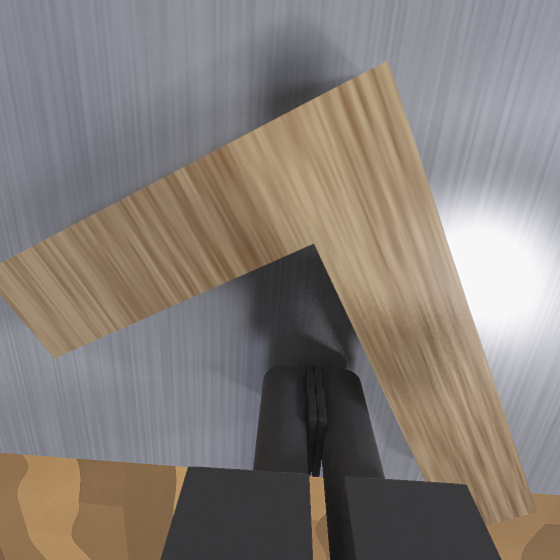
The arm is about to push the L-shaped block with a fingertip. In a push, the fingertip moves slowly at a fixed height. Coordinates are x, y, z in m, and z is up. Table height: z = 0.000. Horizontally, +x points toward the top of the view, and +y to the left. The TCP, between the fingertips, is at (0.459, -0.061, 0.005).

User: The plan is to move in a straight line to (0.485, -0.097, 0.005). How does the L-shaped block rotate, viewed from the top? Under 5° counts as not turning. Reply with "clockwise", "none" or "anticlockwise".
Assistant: anticlockwise
